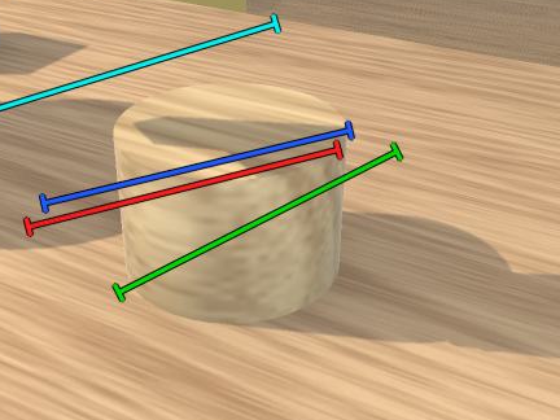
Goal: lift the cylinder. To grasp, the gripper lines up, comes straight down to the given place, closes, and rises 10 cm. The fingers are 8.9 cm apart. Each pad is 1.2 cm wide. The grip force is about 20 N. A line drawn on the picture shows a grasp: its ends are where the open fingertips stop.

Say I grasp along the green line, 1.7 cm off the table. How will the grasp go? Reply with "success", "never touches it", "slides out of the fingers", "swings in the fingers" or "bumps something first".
success
